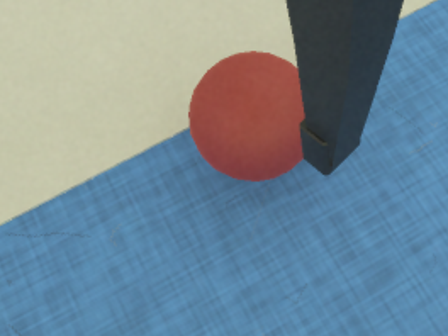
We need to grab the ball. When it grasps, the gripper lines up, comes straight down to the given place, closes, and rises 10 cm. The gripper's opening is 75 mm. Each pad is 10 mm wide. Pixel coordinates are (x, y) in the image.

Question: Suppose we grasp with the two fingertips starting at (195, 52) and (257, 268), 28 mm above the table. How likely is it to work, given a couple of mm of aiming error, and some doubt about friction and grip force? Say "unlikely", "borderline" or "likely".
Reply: borderline
